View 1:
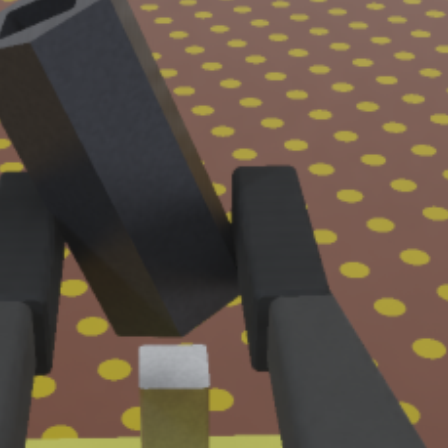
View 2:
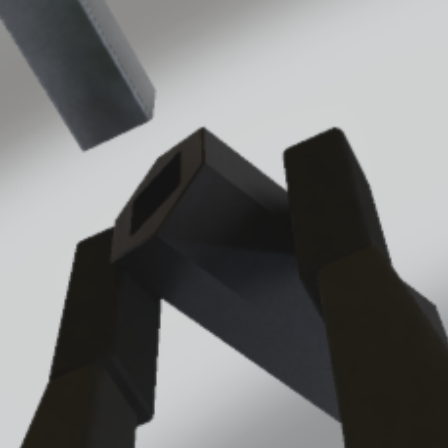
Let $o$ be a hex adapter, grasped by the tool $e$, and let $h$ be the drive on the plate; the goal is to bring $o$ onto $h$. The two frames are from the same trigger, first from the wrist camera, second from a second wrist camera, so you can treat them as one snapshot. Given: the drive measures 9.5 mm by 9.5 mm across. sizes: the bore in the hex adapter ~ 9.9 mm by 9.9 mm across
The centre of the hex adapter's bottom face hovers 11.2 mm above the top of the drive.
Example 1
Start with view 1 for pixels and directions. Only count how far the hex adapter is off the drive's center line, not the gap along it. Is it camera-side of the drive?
No.
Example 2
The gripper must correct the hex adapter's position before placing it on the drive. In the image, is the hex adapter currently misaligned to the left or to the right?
To the right
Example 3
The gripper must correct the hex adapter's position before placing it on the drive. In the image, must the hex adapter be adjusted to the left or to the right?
To the left
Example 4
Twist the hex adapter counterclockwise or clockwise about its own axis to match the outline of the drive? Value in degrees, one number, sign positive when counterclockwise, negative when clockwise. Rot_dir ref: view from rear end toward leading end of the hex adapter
1.2
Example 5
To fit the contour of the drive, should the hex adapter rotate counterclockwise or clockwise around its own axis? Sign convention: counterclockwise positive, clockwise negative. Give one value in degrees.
1.2
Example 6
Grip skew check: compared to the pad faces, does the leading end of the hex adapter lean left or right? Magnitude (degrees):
right, 22.6 degrees
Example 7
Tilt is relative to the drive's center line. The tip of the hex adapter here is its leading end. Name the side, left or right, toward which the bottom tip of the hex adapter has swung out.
right
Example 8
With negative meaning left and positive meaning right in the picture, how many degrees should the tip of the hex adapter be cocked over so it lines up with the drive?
-22.6°
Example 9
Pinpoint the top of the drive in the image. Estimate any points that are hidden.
[173, 366]
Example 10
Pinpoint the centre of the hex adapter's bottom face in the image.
[181, 292]
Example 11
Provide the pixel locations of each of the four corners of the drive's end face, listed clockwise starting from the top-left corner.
[138, 345], [206, 344], [210, 387], [139, 388]
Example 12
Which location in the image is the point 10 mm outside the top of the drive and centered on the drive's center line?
[173, 305]
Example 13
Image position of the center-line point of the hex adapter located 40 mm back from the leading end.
[50, 31]
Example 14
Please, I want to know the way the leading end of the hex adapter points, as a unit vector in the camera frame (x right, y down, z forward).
[0.41, 0.81, 0.41]
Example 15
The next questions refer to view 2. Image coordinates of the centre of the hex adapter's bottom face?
[155, 192]
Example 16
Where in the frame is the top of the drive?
[119, 120]
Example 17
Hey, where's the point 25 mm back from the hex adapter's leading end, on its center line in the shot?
[301, 299]
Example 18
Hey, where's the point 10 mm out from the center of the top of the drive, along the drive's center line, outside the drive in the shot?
[158, 185]
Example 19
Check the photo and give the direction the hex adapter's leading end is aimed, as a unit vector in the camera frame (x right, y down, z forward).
[-0.76, -0.57, -0.31]
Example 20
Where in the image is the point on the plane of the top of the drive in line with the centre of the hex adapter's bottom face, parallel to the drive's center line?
[112, 119]
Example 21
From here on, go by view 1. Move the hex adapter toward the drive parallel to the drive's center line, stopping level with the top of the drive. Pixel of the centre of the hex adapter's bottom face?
[181, 360]
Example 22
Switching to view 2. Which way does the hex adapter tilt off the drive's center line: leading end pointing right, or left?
left
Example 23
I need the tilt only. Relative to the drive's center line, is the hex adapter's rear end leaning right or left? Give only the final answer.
right
